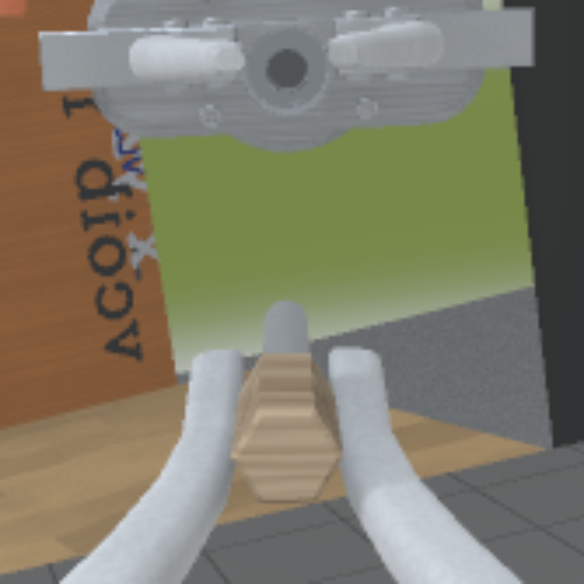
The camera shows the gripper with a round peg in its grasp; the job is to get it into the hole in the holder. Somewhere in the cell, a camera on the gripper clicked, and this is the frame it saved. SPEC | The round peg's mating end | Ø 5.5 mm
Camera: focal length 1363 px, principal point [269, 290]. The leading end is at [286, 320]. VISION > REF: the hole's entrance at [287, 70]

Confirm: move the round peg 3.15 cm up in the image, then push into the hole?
Yes. It's already straight, so go ahead.

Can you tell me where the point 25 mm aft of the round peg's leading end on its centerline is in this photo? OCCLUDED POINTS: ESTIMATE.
[286, 367]

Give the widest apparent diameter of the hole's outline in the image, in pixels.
43

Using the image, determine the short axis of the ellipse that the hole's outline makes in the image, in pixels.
42

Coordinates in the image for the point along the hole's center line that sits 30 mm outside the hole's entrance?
[287, 77]

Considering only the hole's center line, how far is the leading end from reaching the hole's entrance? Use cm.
Unclear from nearly end-on: probably 0.00 to 1.80 cm. A look from the side would help.

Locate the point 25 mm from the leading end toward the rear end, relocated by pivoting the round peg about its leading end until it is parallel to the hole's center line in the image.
[286, 367]

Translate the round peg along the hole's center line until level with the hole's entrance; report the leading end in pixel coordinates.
[286, 301]
